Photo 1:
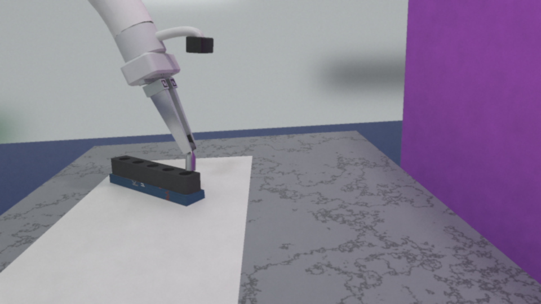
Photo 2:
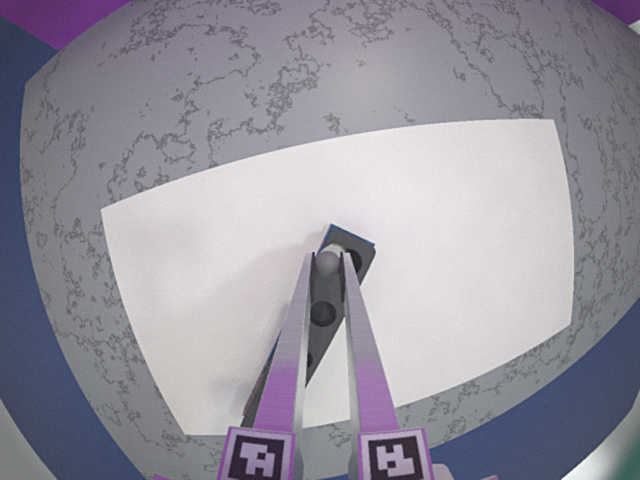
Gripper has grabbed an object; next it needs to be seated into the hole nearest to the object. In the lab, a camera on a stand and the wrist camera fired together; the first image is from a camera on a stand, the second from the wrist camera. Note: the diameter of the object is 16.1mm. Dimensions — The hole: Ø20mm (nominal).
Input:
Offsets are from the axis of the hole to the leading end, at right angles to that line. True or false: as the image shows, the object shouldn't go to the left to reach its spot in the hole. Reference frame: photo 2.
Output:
True
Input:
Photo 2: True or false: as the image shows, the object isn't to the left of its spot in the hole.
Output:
False
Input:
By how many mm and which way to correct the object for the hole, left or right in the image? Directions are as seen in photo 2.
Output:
8.3 mm right
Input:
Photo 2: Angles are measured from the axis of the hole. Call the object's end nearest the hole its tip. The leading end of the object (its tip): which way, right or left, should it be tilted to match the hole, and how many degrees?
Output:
Left, 9°
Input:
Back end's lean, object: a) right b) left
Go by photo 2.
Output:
b
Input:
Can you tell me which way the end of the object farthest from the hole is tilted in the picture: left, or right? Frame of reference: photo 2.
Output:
Left
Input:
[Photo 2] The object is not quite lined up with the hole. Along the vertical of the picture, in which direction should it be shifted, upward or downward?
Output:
Downward
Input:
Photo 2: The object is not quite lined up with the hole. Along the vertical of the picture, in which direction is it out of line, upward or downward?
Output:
Upward
